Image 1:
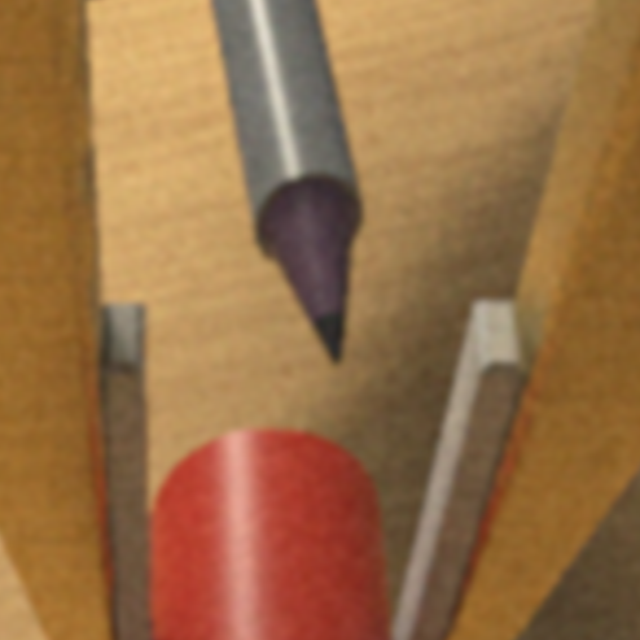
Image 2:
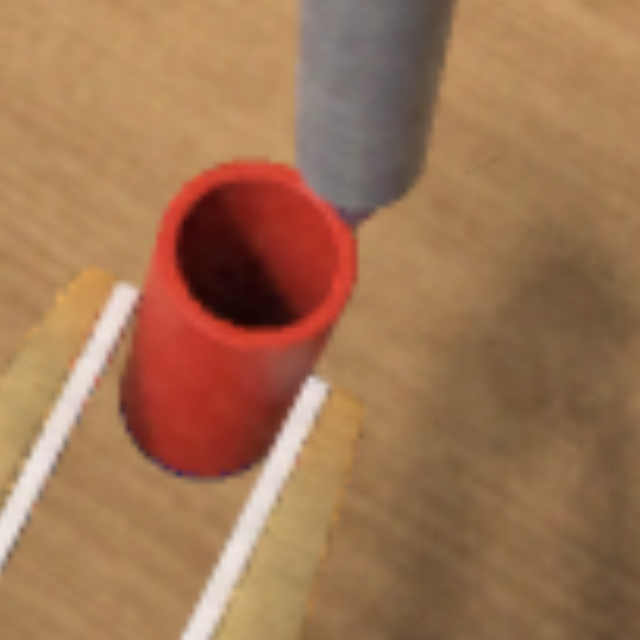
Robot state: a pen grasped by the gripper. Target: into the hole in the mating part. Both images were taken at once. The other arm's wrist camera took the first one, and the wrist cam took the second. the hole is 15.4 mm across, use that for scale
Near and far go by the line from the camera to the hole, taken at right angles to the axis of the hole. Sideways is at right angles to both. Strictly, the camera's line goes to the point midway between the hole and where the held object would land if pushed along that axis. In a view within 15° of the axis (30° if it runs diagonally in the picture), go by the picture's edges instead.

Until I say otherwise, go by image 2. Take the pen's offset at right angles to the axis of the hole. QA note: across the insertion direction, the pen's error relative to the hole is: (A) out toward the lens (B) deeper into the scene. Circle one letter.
A
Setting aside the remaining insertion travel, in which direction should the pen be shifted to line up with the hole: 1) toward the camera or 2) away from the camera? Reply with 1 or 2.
2
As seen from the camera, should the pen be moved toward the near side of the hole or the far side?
far
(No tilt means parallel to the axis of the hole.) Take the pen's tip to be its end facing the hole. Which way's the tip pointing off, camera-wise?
Away from the camera.
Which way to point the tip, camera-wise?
Toward the camera.
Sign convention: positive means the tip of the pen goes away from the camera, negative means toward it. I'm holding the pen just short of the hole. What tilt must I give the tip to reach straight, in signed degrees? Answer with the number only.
-5.2
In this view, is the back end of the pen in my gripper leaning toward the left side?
Yes
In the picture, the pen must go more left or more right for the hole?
More left
